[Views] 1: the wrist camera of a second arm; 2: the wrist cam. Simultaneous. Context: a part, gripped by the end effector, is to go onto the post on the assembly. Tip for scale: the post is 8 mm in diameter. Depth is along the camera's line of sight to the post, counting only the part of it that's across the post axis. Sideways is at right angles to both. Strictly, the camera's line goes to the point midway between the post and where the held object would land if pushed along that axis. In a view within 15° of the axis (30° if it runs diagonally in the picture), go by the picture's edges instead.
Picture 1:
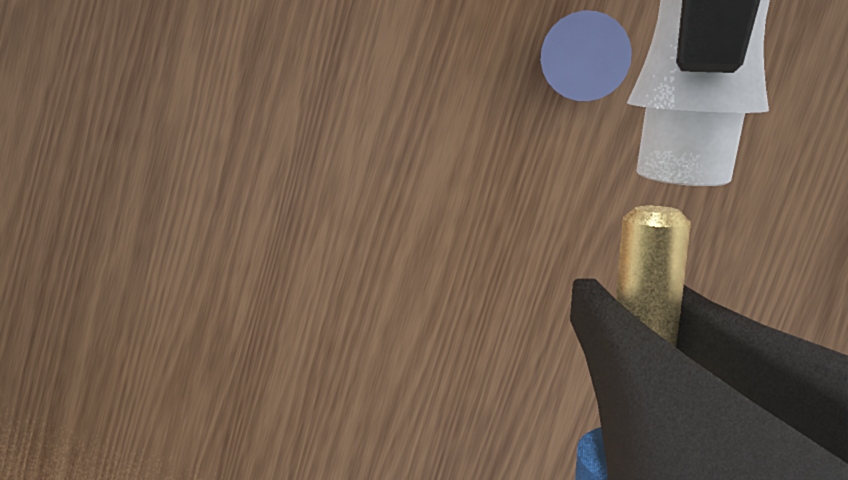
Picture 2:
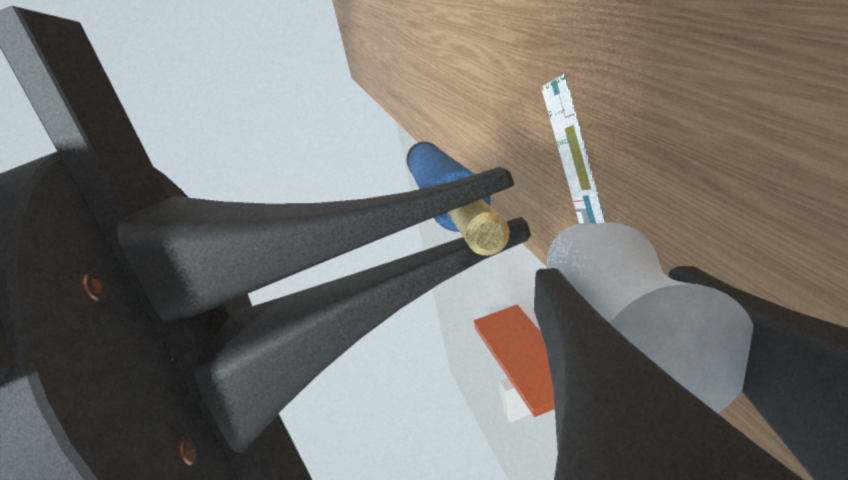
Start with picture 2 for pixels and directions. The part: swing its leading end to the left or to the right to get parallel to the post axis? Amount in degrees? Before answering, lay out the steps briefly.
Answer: Leading end at x=583, y=257
30 mm back along its center line: x=652, y=334
If it were straight, that would be at x=670, y=322
The difference has a component of 16.7 px to the left
At about 7.63 px/mm, that's 16.7 / 7.63 = 2.2 mm
Its tail end leans asin(2.2 / 30) = 4° that way, so its leading end points to the right
Final answer: left, 4°

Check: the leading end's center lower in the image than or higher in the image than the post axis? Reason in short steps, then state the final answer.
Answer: Leading end at x=583, y=257, post at x=489, y=235
Gap along the axis ≈ 2.3 mm
Pushed straight on, it lands at x=578, y=254
Its miss has a component of 20.4 px toward the bottom of the picture
Scale that way ≈ 5.36 px/mm
Offset = 20.4 / 5.36 = 3.8 mm
Final answer: lower

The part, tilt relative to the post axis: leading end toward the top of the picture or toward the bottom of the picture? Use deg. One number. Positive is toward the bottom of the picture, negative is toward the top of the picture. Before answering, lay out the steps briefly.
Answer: Leading end at x=583, y=257
30 mm back along its center line: x=652, y=334
If it were straight, that would be at x=670, y=322
The difference has a component of 11.7 px toward the bottom of the picture
At about 7.47 px/mm, that's 11.7 / 7.47 = 1.6 mm
Its tail end leans asin(1.6 / 30) = 3° that way, so its leading end points toward the top of the picture
Final answer: -3

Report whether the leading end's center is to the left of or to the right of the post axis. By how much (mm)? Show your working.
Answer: Leading end at x=583, y=257, post at x=489, y=235
Gap along the axis ≈ 2.3 mm
Pushed straight on, it lands at x=578, y=254
Its miss has a component of 90.3 px to the right
Scale that way ≈ 5.41 px/mm
Offset = 90.3 / 5.41 = 16.7 mm
Final answer: right, 16.7 mm
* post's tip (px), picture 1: x=657, y=209
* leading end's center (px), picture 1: x=682, y=176
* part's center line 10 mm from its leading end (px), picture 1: x=694, y=109
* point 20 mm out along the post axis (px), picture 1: x=674, y=42
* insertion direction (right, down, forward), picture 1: [0.00, 0.97, 0.24]
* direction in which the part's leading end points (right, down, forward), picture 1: [-0.02, 0.95, 0.32]
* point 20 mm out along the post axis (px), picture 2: x=516, y=268
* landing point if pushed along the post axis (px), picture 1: x=680, y=191
